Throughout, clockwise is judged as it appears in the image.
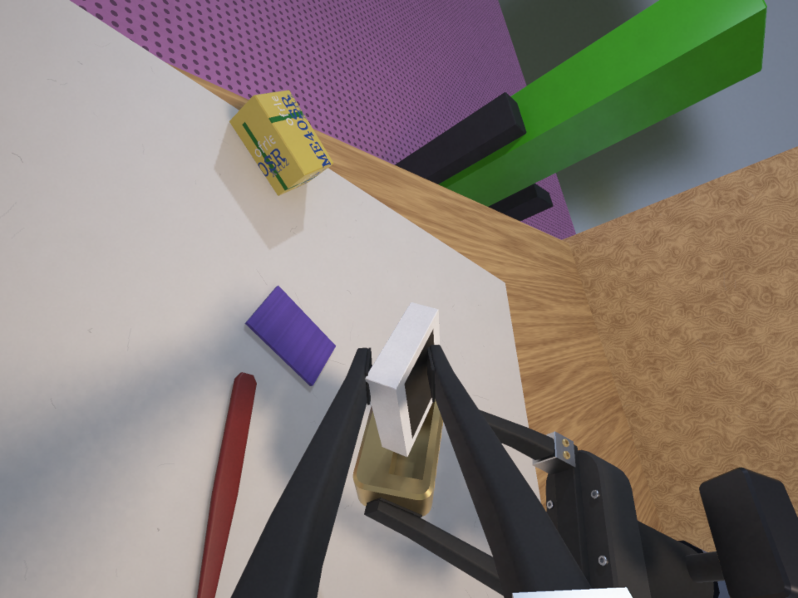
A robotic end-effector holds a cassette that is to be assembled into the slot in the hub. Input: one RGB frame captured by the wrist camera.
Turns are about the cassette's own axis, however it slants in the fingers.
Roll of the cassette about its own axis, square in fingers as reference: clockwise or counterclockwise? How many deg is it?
clockwise, 27 deg

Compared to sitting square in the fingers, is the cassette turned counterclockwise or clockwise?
clockwise

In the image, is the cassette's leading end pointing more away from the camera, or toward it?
away
